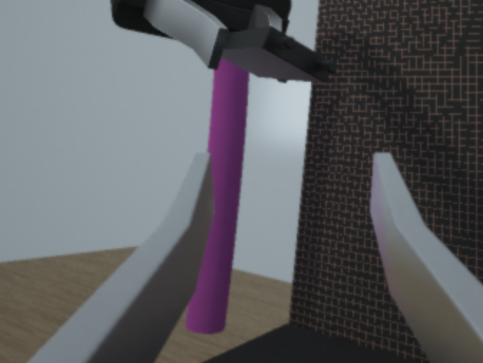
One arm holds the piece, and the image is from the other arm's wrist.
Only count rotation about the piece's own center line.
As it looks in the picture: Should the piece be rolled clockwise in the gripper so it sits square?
No

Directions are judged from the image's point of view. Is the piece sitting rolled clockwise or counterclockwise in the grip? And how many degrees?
16 degrees clockwise
